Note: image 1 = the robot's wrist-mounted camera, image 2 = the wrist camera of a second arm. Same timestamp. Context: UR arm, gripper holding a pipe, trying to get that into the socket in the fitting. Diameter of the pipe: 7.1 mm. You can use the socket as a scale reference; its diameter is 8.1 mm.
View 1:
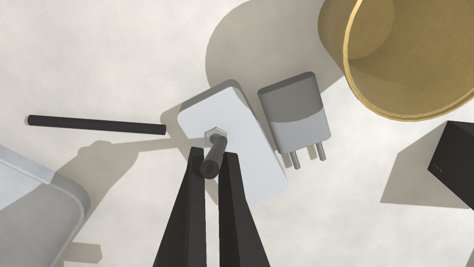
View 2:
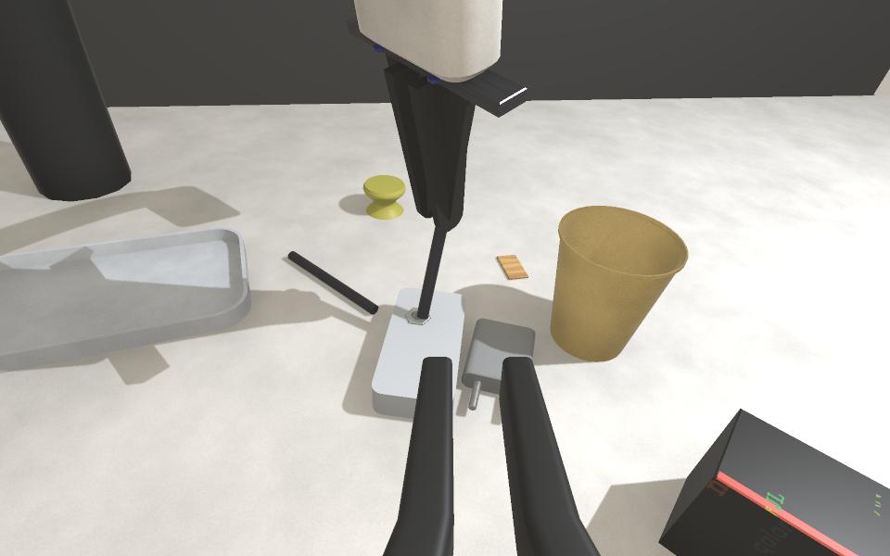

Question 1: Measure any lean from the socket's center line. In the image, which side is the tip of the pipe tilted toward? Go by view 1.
Right

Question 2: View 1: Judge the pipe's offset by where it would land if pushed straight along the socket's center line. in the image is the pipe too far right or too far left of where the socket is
too far right

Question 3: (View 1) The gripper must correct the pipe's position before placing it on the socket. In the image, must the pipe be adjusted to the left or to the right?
To the left

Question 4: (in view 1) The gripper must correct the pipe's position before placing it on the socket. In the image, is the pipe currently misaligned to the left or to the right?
To the right

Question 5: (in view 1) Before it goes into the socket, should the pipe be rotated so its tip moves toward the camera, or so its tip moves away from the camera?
It should be rotated so its tip moves toward the camera.
